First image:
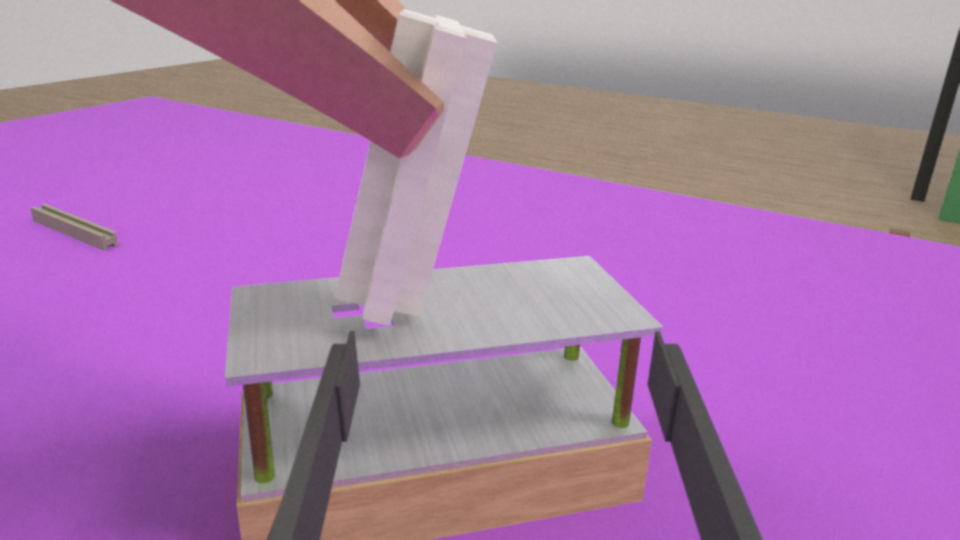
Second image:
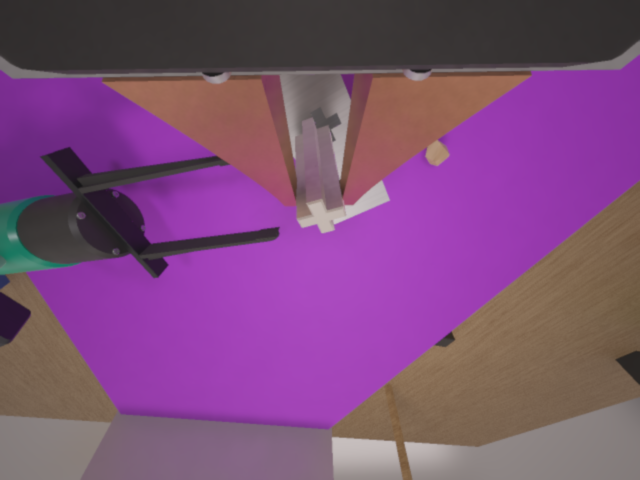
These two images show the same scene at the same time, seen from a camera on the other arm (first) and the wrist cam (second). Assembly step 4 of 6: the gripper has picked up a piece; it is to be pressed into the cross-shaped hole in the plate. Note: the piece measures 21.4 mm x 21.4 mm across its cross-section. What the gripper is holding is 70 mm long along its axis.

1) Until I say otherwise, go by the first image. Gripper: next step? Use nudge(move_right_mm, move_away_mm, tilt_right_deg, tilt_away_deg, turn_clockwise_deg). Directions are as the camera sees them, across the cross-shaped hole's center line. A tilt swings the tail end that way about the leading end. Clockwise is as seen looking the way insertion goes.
nudge(-0.8, 7.3, -14, 2, -10)
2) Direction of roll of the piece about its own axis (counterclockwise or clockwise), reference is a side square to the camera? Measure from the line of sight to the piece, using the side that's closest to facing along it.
counterclockwise
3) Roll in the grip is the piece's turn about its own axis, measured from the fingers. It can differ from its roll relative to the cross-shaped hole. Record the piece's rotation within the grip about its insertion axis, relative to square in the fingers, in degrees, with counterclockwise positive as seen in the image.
+17°
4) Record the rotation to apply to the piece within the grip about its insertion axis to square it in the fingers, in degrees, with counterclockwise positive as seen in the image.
-17°
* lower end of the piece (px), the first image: (377, 303)
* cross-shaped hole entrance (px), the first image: (374, 307)
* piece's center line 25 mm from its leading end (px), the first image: (400, 213)
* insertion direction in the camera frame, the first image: [-0.03, 0.91, 0.41]
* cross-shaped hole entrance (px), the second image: (323, 127)
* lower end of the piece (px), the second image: (313, 135)
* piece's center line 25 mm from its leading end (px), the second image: (315, 158)
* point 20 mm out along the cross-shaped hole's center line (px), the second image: (324, 136)
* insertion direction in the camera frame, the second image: [-0.01, -0.63, 0.78]
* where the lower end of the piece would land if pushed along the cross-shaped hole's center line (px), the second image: (313, 132)
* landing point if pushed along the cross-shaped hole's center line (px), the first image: (378, 320)
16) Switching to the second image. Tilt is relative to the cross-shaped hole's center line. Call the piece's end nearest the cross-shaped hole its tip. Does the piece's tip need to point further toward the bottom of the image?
Yes
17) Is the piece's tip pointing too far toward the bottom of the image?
No
